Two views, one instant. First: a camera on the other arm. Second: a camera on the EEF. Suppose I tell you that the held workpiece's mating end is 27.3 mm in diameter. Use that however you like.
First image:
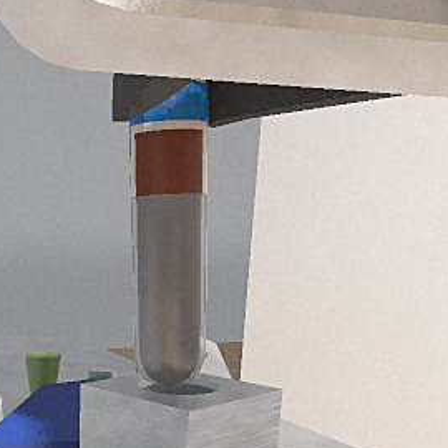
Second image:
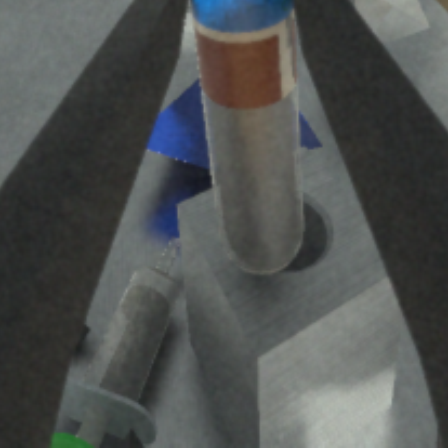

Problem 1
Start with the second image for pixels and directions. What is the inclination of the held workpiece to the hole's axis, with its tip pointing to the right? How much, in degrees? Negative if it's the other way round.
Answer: 3

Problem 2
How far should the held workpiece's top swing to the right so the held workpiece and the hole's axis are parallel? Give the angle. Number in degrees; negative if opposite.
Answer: 3

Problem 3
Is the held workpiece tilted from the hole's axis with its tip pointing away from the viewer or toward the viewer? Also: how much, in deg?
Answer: toward, 1°

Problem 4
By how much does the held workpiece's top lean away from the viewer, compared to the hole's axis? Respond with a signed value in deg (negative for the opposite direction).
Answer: 1

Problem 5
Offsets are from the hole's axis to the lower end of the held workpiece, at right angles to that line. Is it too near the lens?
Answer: Yes

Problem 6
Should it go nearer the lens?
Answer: No

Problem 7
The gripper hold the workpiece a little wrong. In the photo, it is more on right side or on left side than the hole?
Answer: Left side
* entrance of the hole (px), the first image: x=178, y=385
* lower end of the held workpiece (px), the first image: x=169, y=386
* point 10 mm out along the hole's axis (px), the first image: x=180, y=361
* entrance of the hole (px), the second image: x=284, y=227
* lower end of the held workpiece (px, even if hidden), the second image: x=263, y=254
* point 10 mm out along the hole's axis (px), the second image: x=285, y=206
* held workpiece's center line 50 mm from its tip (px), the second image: x=253, y=131
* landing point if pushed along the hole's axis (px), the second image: x=263, y=259
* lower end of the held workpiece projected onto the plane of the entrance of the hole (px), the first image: x=169, y=392

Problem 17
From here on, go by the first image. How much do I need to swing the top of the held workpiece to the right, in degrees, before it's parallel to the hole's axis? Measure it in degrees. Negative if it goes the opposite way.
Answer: 3
